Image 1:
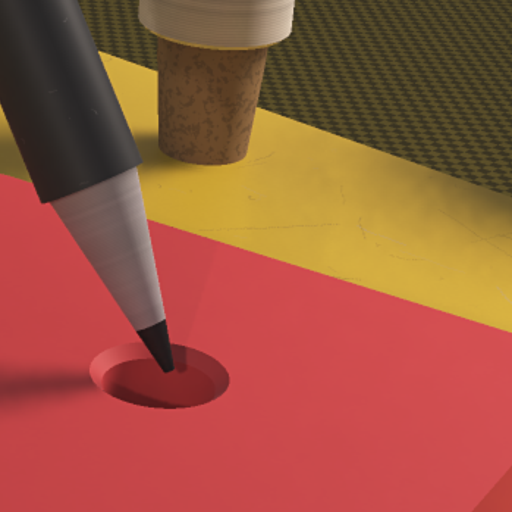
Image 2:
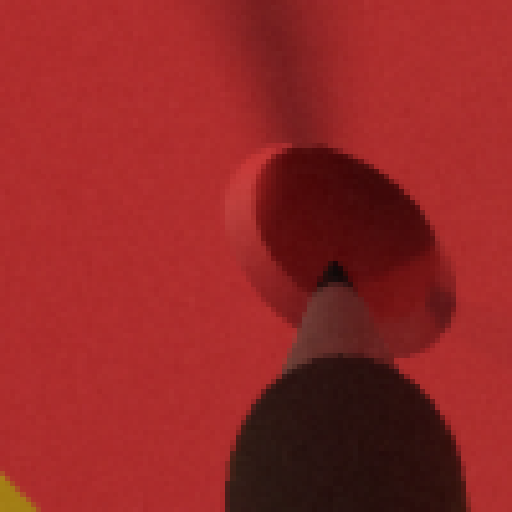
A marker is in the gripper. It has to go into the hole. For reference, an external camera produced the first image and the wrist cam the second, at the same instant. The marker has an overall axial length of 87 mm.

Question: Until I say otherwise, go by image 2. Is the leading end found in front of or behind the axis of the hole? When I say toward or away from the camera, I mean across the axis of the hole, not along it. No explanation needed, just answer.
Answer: behind
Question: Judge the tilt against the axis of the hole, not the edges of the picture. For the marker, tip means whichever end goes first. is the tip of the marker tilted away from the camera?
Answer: yes
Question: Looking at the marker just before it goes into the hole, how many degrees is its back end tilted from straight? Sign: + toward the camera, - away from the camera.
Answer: +31°
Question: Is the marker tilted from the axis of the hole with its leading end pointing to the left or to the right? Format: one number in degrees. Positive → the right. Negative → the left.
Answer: -11
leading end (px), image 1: (169, 371)
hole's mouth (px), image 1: (159, 374)
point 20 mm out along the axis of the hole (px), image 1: (173, 220)
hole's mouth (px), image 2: (337, 252)
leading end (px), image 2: (334, 271)
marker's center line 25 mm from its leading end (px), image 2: (346, 501)
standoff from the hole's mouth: 0.5 mm
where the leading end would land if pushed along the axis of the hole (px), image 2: (336, 265)
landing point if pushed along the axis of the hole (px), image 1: (169, 374)
